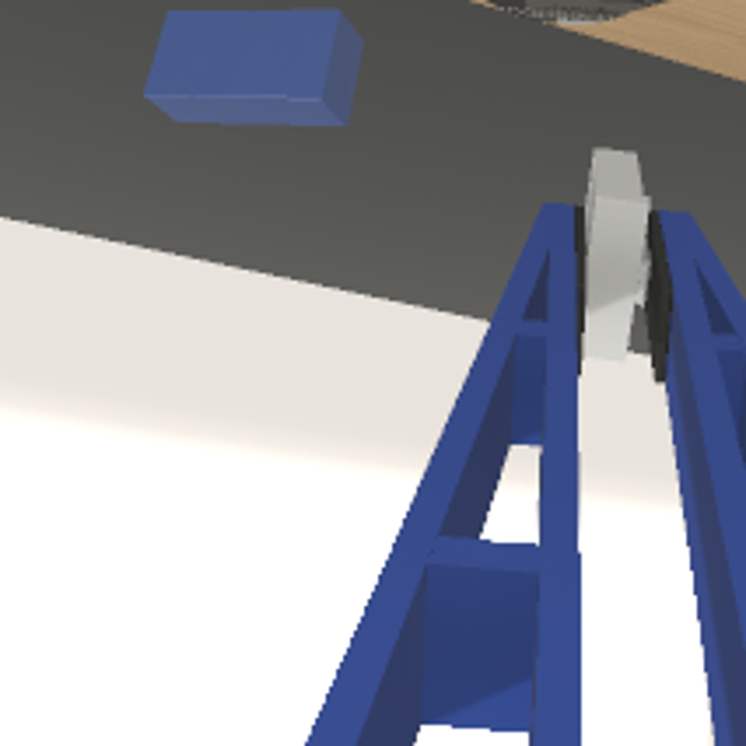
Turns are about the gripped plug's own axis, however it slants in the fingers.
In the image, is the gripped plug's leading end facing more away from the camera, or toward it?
Away
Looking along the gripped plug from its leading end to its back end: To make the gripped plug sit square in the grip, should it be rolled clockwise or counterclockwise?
Clockwise
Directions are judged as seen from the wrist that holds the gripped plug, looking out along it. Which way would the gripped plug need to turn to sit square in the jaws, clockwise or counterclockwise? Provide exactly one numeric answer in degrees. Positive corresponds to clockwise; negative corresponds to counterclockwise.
-4
